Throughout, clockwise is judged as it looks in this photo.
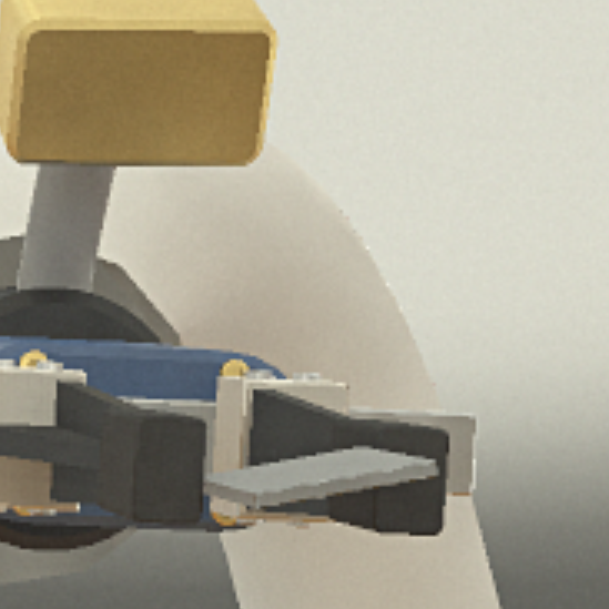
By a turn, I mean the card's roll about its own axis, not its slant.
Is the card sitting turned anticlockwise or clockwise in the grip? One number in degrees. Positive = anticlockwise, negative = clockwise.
13

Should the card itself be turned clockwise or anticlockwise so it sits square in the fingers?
Clockwise
